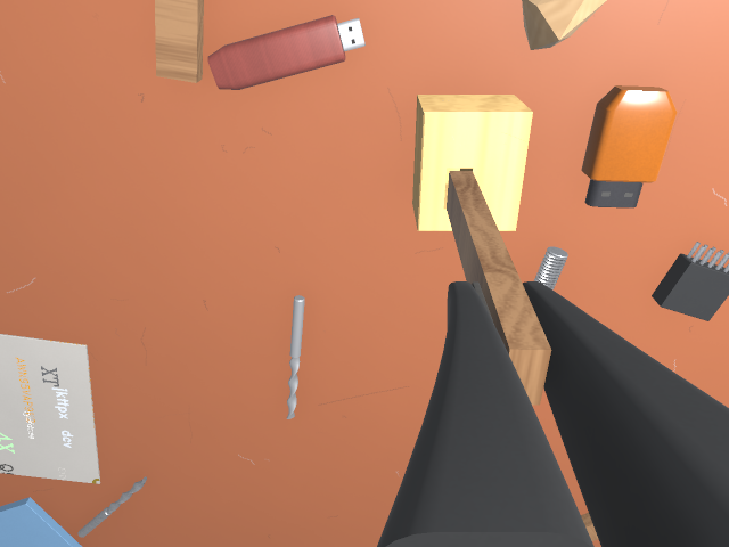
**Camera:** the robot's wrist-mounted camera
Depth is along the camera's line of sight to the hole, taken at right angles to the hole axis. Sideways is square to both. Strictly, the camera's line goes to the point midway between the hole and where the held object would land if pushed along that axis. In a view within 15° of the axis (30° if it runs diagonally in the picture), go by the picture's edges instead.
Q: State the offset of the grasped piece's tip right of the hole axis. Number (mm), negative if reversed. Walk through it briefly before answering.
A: Tip at [459, 190], hole at [458, 188]
Gap along the axis ≈ 1.9 mm
Pushed straight in, it lands at [458, 188]
Its miss has a component of 0.4 px right
Scale that way ≈ 3.26 px/mm
Offset = 0.4 / 3.26 = 0.1 mm
Answer: +0.1
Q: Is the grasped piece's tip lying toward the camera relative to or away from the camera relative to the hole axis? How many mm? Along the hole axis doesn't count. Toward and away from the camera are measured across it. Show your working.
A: Tip at [459, 190], hole at [458, 188]
Gap along the axis ≈ 1.9 mm
Pushed straight in, it lands at [458, 188]
Its miss has a component of 0.6 px toward the camera
Scale that way ≈ 2.96 px/mm
Offset = 0.6 / 2.96 = 0.2 mm
Answer: Toward, 0.2 mm
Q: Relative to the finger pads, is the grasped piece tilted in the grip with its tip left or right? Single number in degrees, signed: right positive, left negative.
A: +1
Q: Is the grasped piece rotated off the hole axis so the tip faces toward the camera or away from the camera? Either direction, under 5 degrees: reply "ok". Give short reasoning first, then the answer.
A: If it were straight, the grasped piece would be seen about 23° from end-on
It's seen about 23° from end-on
Its tail end leans 23 - 23 = 0°
Answer: ok
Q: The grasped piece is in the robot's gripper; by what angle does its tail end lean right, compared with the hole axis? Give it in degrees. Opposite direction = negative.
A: -1
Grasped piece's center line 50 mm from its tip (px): [487, 270]
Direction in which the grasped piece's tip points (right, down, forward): [0.01, -0.51, 0.86]
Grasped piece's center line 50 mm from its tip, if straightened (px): [490, 267]
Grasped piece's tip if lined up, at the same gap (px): [458, 191]
